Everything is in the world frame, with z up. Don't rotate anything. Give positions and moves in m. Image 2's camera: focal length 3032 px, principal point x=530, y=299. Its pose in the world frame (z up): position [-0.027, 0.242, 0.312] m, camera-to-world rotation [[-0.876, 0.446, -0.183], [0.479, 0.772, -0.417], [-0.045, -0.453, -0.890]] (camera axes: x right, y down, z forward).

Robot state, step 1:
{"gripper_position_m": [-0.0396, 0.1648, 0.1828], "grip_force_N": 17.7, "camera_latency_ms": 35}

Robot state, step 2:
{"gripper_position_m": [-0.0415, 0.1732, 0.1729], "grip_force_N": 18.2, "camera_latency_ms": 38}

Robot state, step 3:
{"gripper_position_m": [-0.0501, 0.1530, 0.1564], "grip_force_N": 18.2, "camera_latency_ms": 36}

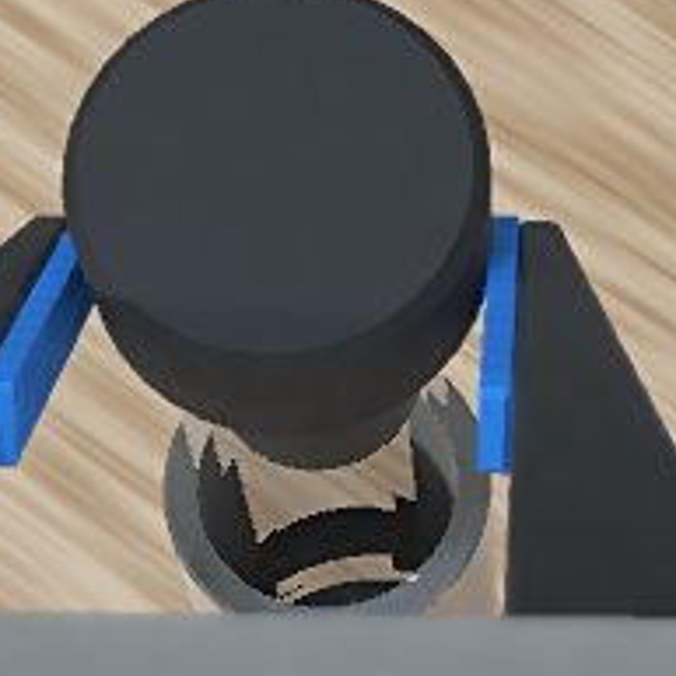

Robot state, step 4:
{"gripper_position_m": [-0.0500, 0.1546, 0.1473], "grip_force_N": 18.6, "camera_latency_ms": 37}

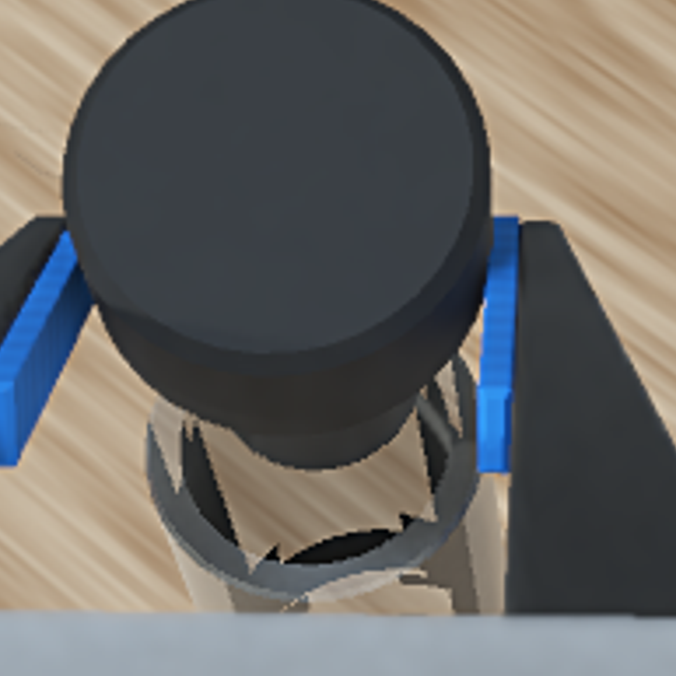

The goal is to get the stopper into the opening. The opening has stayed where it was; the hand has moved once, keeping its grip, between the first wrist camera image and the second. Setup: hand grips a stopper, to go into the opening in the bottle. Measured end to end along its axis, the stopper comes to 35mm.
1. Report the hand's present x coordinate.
-0.0500
